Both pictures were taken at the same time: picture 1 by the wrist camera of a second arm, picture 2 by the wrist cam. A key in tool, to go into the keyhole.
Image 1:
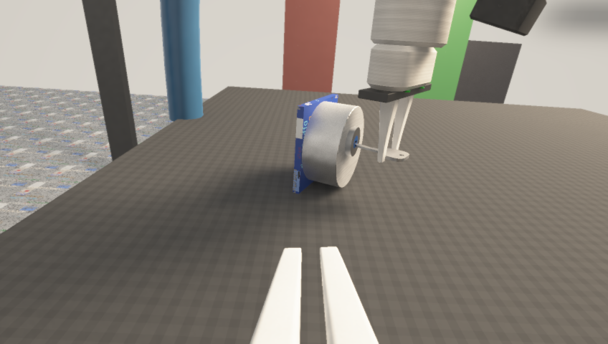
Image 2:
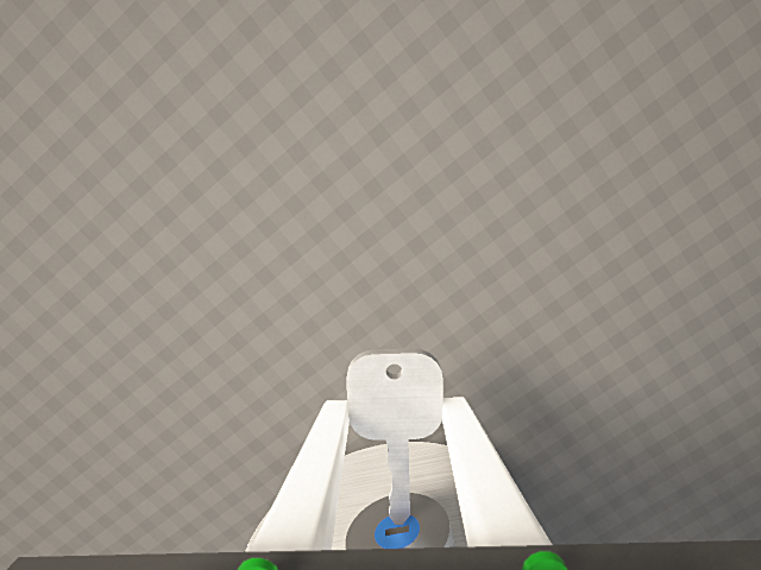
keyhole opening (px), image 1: [355, 141]
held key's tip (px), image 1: [355, 144]
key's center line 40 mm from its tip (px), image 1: [396, 155]
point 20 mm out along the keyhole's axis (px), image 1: [376, 146]
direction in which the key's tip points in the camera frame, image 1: [-0.80, -0.28, 0.53]
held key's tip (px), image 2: [398, 522]
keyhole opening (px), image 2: [397, 530]
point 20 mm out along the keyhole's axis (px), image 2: [380, 466]
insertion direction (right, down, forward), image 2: [0.22, 0.94, 0.25]
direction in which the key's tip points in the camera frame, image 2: [0.03, 0.96, 0.26]
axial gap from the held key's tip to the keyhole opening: 0.3 mm
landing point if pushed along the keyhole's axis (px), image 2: [399, 523]
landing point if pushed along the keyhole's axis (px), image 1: [355, 144]
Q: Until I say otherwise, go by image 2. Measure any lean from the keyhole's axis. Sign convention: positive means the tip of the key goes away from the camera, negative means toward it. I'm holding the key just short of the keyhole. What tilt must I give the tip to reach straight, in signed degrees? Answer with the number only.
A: -2
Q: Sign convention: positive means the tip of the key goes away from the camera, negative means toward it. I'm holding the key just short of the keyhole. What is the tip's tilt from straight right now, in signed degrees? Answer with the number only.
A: 2
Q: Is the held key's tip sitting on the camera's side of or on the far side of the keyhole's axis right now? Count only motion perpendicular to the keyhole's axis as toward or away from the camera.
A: far side
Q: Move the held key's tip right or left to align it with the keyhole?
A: left
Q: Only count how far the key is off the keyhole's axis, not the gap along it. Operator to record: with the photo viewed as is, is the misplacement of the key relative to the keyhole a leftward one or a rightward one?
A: Rightward
